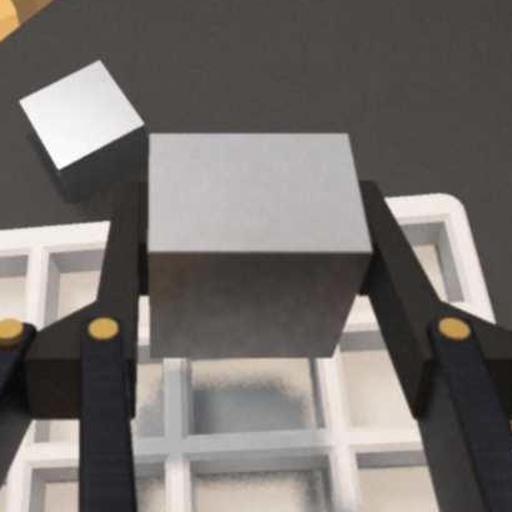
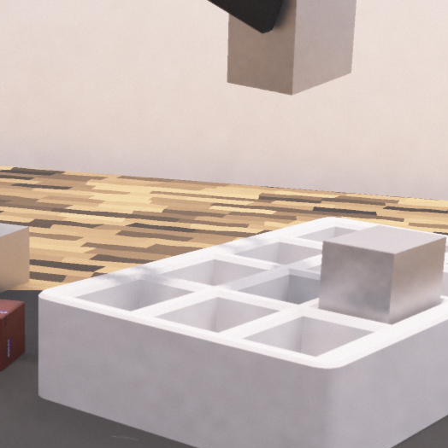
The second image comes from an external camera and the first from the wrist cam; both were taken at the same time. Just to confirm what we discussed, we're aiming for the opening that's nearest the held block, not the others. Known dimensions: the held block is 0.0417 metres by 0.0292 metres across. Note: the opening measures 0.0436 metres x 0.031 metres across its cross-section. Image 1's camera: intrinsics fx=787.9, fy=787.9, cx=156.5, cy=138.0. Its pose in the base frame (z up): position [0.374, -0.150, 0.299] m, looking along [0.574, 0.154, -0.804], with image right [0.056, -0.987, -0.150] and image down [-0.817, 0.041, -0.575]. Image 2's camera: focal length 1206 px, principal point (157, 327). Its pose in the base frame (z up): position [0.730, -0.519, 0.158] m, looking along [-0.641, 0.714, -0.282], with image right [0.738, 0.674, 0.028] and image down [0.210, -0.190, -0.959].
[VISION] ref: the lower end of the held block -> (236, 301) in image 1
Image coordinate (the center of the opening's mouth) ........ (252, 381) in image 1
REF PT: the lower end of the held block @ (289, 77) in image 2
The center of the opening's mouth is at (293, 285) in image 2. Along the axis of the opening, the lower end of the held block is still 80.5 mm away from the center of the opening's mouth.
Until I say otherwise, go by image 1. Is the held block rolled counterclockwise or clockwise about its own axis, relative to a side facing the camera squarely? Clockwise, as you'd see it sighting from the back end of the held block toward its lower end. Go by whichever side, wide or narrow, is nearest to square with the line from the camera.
counterclockwise

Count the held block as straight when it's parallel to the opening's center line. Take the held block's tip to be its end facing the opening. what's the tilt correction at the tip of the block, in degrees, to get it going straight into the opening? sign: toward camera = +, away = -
-4°

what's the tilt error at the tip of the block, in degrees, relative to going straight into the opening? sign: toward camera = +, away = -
+4°

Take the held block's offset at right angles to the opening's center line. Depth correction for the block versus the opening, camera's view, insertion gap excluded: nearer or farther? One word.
farther

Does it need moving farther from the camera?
Yes.
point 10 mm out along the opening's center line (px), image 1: (250, 371)
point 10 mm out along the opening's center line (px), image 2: (294, 260)
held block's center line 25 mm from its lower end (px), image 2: (293, 11)
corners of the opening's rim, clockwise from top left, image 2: (229, 288), (289, 269), (355, 282), (296, 302)
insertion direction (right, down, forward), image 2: [-0.03, 0.96, 0.28]
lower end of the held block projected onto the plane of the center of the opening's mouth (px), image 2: (278, 282)
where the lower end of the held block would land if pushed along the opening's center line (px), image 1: (253, 403)
